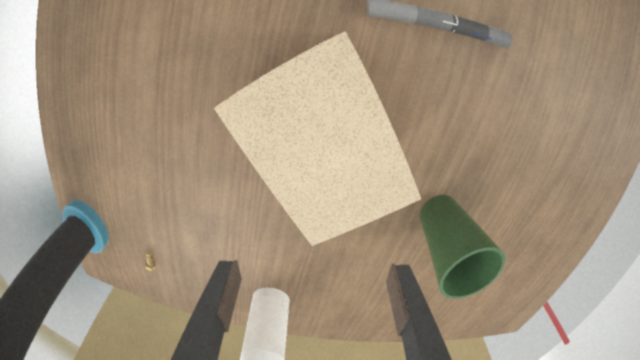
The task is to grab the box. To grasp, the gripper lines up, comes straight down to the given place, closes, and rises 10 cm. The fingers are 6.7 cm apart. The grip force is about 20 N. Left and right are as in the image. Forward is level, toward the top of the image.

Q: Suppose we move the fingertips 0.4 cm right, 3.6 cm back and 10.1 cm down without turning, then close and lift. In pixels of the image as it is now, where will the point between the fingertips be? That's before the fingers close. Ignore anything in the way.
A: (321, 209)

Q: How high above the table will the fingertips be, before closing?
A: 5.9 cm

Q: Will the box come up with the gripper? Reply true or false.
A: false

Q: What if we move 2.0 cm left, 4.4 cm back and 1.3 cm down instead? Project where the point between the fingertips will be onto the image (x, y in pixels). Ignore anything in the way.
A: (280, 304)

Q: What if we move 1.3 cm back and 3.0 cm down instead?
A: (315, 248)

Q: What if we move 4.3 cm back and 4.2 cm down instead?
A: (315, 268)

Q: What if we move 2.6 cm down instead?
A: (314, 235)

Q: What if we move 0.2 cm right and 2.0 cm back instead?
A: (318, 299)

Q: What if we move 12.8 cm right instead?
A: (540, 252)

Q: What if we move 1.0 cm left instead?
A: (290, 273)

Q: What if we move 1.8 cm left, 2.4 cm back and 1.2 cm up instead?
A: (277, 324)
